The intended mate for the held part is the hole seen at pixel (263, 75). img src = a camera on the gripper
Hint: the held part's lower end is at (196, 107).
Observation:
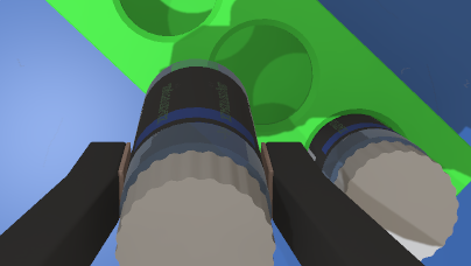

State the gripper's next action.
Tilt the held part's tail end 11.2 degrees up in the image, pivoting on its leading end. Shift the held part 21.9 mm right and 7.9 mm up in the image. Then slide it straight in.

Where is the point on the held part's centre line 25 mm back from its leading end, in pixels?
(196, 140)

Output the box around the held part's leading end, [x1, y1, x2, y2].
[150, 63, 241, 149]

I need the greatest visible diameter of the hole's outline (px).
102

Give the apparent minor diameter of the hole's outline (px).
100

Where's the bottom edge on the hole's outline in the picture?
(262, 126)

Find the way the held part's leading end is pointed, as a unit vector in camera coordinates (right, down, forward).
[0.00, -0.24, 0.97]

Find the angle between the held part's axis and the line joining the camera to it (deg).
20.2

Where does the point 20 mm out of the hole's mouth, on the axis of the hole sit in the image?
(270, 83)

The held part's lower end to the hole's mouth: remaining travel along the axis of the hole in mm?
Unclear from nearly end-on: probably 0 to 19 mm. A side view would help.

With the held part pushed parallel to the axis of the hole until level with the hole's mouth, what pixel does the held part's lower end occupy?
(196, 99)

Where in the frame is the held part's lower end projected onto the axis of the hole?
(268, 81)
